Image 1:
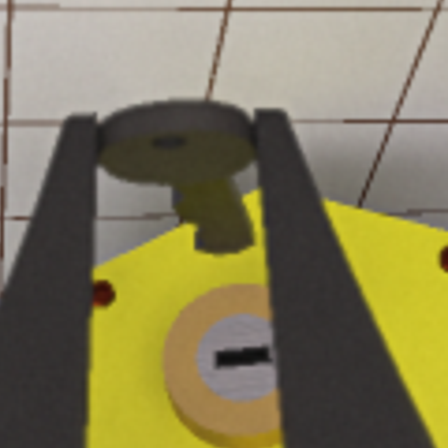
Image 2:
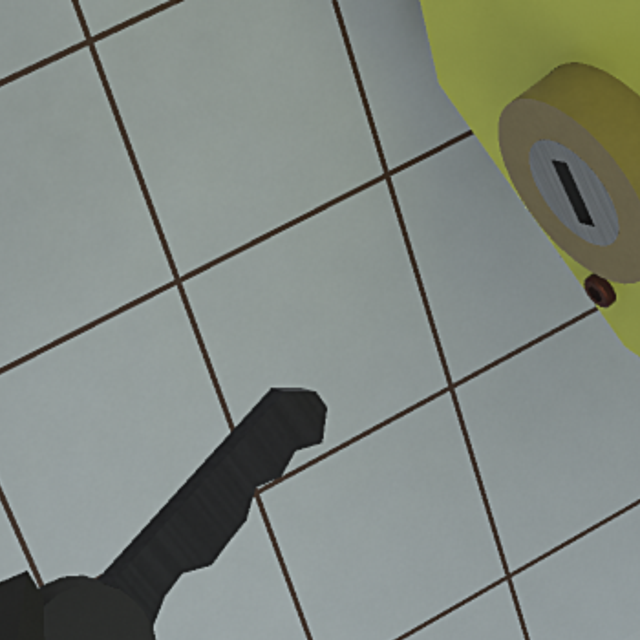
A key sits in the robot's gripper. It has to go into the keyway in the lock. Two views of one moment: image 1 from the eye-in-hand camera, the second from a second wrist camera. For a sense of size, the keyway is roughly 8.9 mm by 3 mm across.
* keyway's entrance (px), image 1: [242, 357]
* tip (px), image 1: [226, 245]
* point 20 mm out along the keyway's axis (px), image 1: [237, 303]
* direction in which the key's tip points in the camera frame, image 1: [0.14, 0.42, 0.89]
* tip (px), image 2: [314, 397]
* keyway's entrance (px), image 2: [573, 193]
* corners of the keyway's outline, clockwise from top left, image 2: [551, 159], [566, 162], [595, 226], [580, 222]
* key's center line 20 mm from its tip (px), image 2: [199, 525]
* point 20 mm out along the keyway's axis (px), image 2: [440, 295]
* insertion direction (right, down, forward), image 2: [0.79, -0.60, 0.12]
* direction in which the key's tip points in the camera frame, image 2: [0.66, -0.72, 0.21]
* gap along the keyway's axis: 38.9 mm
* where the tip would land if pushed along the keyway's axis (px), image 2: [575, 197]
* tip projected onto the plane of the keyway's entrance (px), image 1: [239, 357]

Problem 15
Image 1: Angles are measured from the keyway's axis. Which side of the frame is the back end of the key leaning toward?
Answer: Left

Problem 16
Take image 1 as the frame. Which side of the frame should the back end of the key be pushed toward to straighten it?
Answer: Right

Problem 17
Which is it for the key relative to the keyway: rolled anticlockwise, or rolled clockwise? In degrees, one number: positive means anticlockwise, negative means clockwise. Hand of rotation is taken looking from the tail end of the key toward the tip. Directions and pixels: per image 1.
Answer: -2

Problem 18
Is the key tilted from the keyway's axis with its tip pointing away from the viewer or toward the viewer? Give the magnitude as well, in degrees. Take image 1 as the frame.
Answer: 9 degrees away

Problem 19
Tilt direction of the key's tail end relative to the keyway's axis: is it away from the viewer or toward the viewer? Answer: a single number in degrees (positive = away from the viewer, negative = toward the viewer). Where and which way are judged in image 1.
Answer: -9
